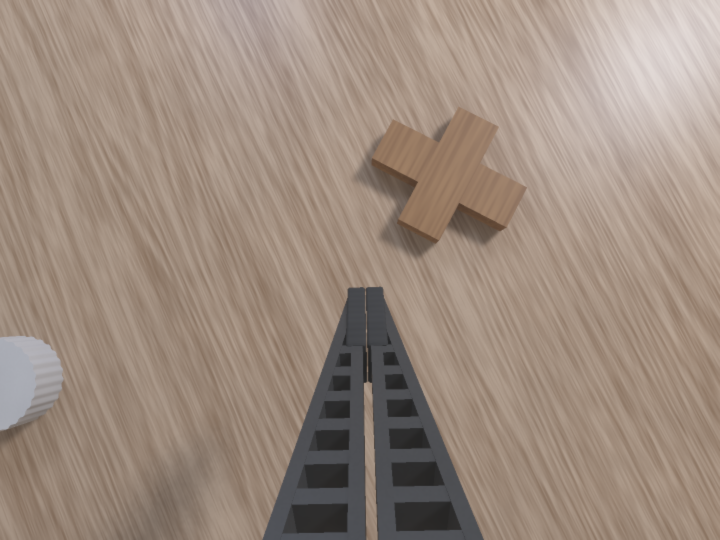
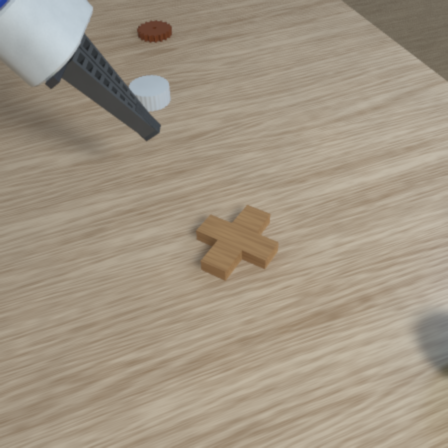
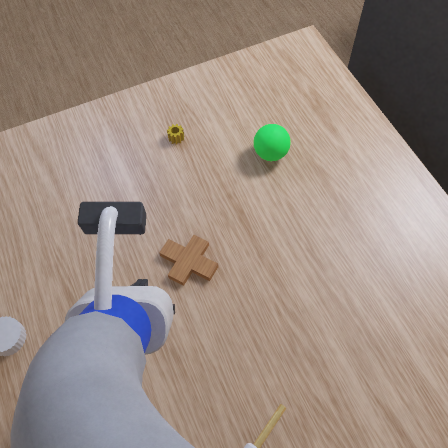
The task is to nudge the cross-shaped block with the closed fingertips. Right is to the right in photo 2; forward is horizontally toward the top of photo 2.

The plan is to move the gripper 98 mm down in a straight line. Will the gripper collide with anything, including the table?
Yes
